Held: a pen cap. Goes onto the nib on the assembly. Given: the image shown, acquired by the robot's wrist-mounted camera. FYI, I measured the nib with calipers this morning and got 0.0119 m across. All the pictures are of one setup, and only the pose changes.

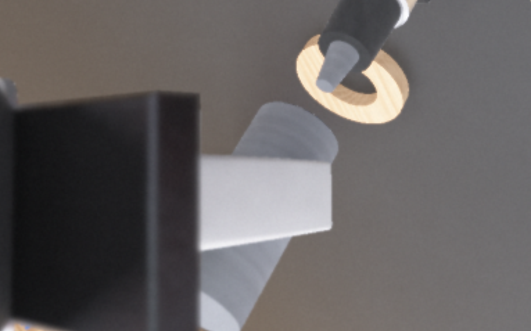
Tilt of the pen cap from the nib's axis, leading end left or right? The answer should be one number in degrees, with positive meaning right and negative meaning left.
0.0
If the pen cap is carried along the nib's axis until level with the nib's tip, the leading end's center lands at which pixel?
[324, 86]
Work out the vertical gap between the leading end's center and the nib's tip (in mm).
11 mm

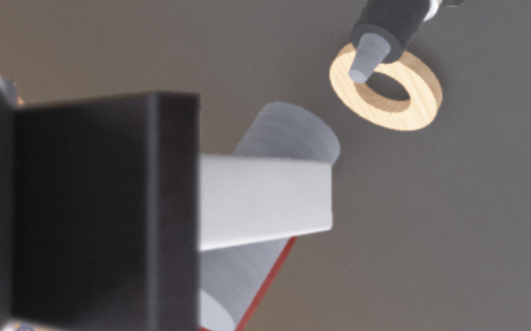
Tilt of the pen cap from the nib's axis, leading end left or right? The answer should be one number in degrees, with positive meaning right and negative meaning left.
+1.6
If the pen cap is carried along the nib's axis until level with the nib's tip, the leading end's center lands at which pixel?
[343, 59]
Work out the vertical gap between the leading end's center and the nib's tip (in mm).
18 mm

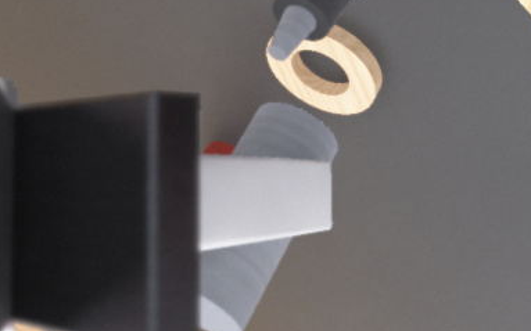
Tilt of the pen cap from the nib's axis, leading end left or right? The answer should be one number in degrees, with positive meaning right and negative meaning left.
-1.9
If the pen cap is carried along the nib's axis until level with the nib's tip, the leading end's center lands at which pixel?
[306, 116]
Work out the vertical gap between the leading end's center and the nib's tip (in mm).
3 mm

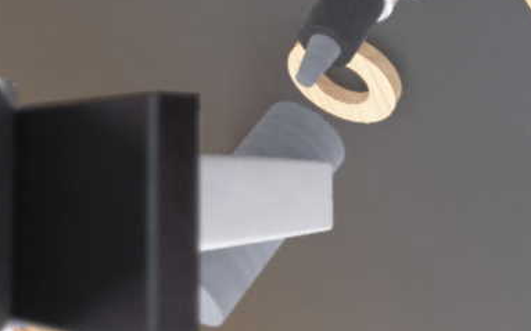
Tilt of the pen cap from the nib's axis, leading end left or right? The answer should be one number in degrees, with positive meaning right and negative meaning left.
+6.9
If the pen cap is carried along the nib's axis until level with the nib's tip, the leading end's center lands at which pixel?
[323, 105]
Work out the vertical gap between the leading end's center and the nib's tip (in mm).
7 mm

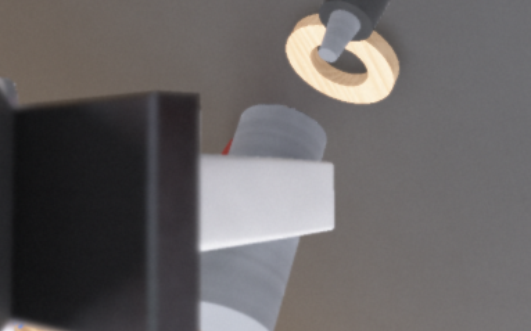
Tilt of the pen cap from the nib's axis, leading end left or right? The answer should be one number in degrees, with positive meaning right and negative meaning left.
-9.1
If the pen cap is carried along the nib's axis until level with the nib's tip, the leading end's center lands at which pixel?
[319, 61]
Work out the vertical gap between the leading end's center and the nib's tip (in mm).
16 mm
